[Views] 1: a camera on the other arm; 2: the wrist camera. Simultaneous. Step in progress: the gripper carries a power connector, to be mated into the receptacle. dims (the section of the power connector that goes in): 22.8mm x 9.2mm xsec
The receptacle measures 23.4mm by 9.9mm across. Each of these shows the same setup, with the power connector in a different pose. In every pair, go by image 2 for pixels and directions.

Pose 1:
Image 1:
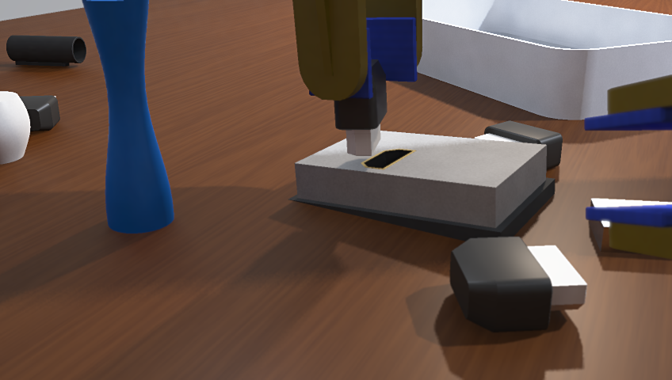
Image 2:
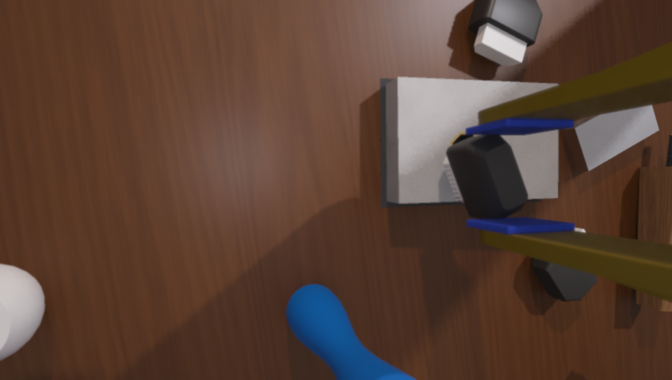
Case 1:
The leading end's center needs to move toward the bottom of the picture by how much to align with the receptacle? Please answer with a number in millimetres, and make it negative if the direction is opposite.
-6.6
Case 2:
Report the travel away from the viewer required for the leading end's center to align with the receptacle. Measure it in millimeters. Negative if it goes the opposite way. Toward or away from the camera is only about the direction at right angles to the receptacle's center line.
+5.4
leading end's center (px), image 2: (458, 177)
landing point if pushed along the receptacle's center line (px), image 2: (451, 177)
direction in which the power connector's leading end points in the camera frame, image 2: [-0.22, -0.01, 0.97]

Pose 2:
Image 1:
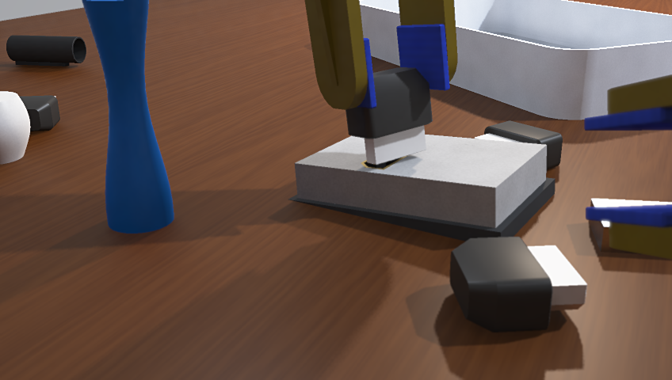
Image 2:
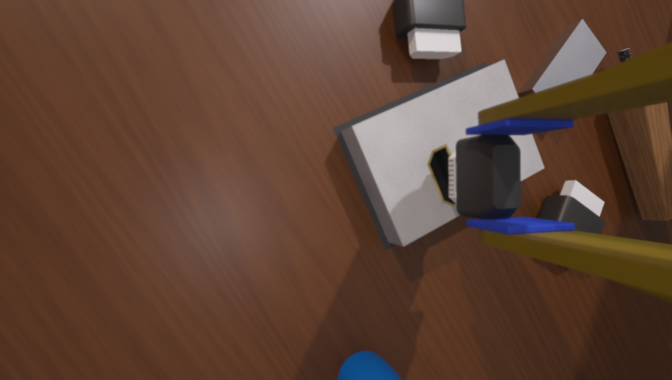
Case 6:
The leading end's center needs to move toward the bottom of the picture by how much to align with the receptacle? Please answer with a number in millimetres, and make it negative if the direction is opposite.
-0.2
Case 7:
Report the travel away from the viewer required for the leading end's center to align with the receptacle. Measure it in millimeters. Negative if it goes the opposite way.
-4.5
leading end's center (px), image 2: (458, 177)
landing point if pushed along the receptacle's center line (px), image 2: (455, 177)
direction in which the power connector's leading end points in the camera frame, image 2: [-0.22, -0.01, 0.97]

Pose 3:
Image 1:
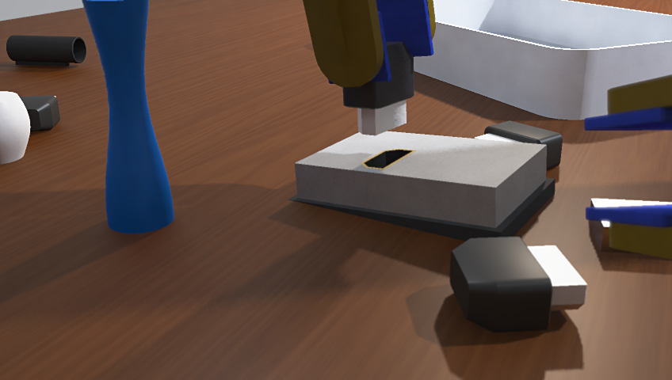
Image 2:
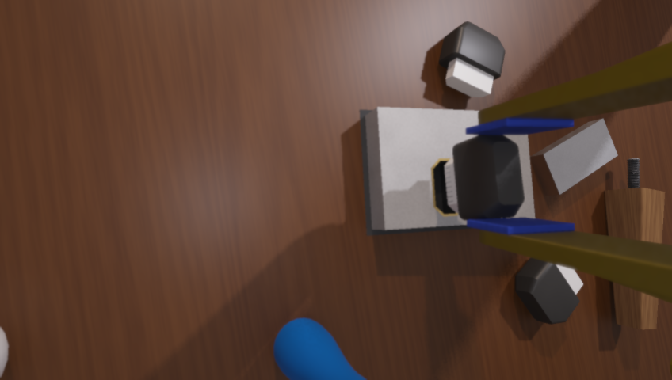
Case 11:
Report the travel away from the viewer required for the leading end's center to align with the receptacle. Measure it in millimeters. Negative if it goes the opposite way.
+1.9
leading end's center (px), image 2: (455, 185)
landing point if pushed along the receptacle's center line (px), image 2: (440, 187)
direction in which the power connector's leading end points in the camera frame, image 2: [-0.30, 0.13, 0.95]
